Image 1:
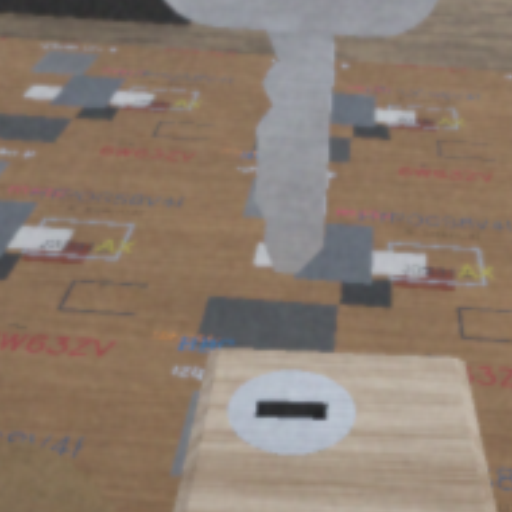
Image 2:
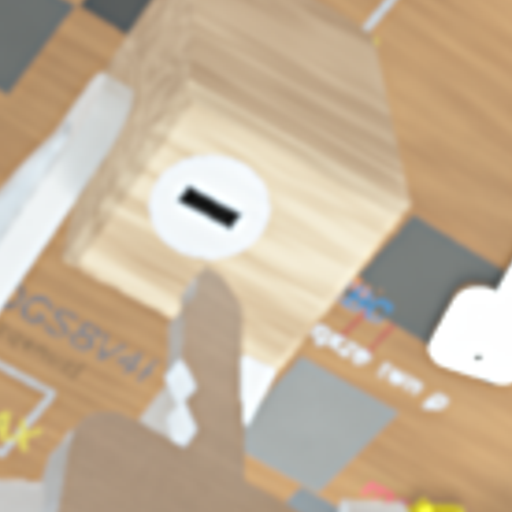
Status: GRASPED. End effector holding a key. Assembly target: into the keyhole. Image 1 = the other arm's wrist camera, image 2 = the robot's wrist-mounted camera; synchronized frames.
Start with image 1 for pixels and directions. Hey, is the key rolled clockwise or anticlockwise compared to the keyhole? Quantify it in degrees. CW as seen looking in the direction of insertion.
3° clockwise
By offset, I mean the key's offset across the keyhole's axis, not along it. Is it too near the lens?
No
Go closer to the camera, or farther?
Closer.
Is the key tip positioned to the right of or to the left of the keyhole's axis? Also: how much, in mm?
1.1 mm left
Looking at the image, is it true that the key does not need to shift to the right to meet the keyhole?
No
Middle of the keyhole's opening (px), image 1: (291, 410)
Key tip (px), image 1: (286, 266)
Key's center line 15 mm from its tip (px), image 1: (292, 125)
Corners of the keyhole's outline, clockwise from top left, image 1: (256, 399), (328, 402), (327, 420), (254, 417)
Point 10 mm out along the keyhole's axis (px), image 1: (295, 324)
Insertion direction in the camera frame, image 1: [-0.06, 0.96, 0.29]
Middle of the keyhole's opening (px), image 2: (209, 207)
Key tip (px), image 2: (207, 278)
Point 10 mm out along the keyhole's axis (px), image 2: (207, 264)
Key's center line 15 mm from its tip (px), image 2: (203, 389)
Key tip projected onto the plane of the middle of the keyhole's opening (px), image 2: (210, 189)
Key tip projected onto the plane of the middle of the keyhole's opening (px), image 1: (281, 397)
